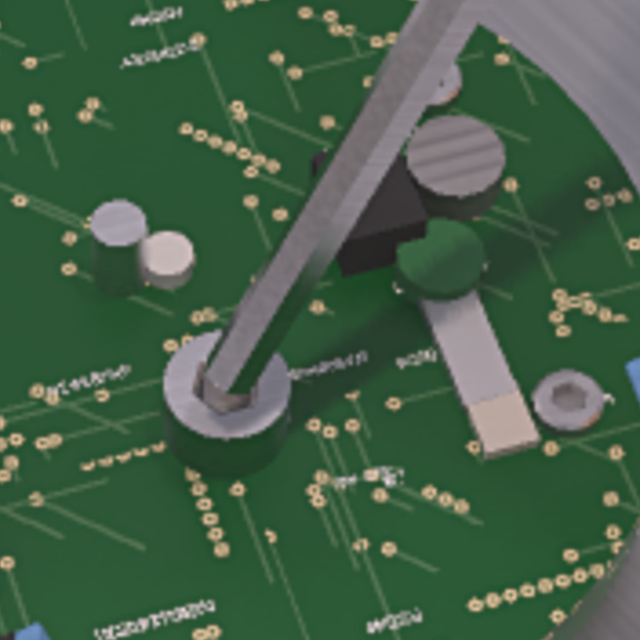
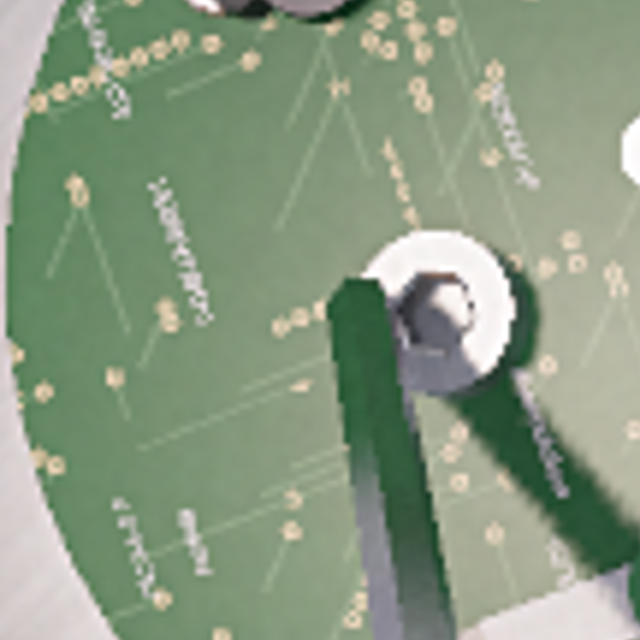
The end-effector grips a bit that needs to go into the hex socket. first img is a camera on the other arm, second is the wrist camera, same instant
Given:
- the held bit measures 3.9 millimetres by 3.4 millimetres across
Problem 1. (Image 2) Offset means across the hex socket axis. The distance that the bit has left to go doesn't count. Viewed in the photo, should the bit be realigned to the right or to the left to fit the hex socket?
Right
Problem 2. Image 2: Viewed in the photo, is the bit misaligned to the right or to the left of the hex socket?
Left
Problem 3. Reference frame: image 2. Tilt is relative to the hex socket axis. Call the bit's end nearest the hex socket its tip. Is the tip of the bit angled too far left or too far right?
Too far left
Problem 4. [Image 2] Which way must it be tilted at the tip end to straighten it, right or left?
right
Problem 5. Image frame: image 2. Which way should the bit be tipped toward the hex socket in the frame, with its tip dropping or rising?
dropping
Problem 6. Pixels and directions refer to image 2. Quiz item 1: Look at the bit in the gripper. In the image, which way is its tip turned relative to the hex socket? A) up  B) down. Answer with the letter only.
A
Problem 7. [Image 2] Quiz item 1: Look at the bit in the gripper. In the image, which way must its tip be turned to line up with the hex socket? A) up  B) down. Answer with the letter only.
B
